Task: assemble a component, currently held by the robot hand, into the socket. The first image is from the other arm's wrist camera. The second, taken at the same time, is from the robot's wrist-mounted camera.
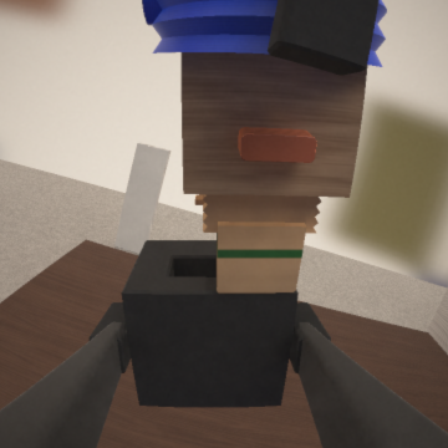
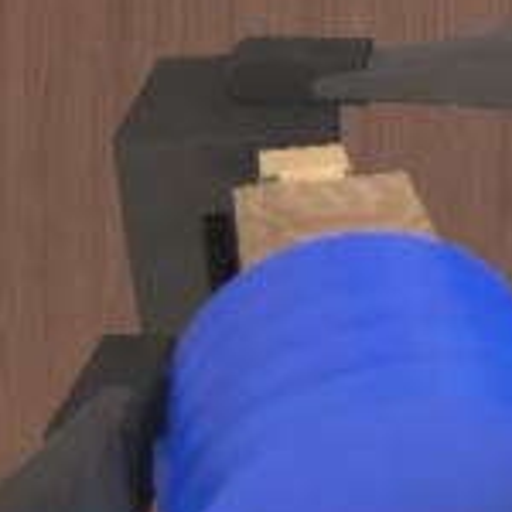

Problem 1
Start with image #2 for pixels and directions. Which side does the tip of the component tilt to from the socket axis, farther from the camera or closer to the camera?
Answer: farther
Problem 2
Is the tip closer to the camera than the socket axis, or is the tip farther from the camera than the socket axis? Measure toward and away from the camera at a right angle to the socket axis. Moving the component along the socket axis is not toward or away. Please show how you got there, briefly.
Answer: Image #2: tip at [302, 201], socket at [246, 267]
Image #1: tip at [254, 278], socket at [205, 265]
Let g be the gap along the axis, d the offset away from image #2's camera, and s the offset to the right in image #2
s ≈ 8.3 mm
In image #2 it looks -13.4 mm out along the axis: 0.52 g + 0.85 d - 0.04 s = -13.4
In image #1 it looks -3.8 mm out along the axis: 0.9 g + 0.09 d - 0.42 s = -3.8
Solving: g = 1.3 mm, d = -16.1 mm
Answer: closer
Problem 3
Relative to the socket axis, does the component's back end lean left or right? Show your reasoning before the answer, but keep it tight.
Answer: Tip at [302, 201]
50 mm back along its center line: [344, 364]
If it were straight, that would be at [285, 371]
The difference has a component of 57.8 px right
At about 7.53 px/mm, that's 57.8 / 7.53 = 7.7 mm
Its back end leans asin(7.7 / 50) = 9° that way, so its tip points left
Answer: right
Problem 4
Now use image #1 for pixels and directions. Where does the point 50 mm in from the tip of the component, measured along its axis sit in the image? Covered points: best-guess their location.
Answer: [266, 98]
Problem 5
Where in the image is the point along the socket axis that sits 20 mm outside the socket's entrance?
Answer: [205, 204]
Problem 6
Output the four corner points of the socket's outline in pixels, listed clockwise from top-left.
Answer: [173, 256], [238, 256], [241, 275], [168, 275]
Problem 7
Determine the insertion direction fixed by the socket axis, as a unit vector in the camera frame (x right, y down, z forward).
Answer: [0.00, 0.94, 0.35]
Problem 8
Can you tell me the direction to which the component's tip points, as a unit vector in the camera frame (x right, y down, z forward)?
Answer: [-0.01, 0.87, 0.50]
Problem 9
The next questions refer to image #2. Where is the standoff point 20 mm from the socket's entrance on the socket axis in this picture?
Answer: [235, 327]
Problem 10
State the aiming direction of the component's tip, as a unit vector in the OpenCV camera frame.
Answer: [-0.18, -0.37, 0.91]
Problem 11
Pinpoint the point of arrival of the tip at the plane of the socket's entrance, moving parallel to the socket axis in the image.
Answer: [303, 198]
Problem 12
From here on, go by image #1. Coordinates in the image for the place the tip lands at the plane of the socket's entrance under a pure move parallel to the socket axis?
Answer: [253, 282]
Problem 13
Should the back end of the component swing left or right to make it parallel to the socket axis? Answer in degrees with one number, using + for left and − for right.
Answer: 1
